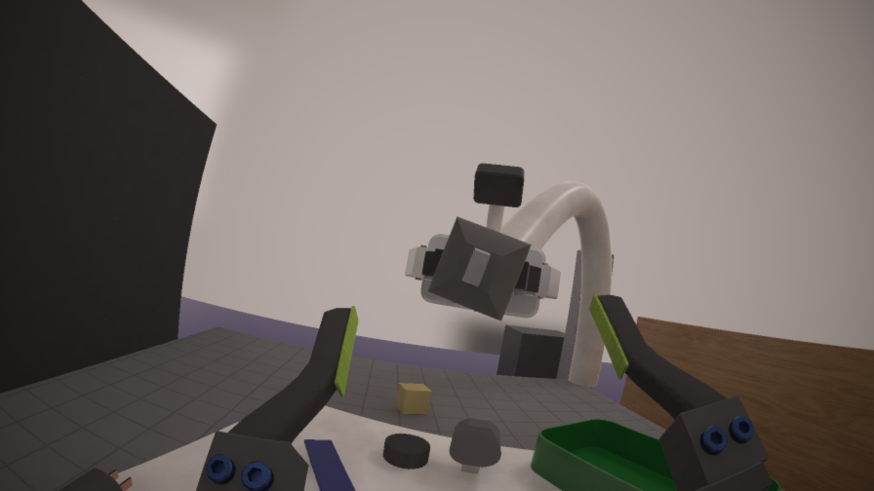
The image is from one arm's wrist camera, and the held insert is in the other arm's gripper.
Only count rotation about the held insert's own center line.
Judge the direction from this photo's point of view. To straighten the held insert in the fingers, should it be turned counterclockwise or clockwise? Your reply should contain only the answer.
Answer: counterclockwise
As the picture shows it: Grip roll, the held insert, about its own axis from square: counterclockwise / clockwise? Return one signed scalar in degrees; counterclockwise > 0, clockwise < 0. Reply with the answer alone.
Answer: -13
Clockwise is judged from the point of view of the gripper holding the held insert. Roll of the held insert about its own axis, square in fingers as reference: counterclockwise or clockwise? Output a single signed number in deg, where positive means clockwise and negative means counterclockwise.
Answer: -13
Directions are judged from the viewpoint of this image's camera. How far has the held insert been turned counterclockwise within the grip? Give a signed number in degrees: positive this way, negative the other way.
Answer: -13
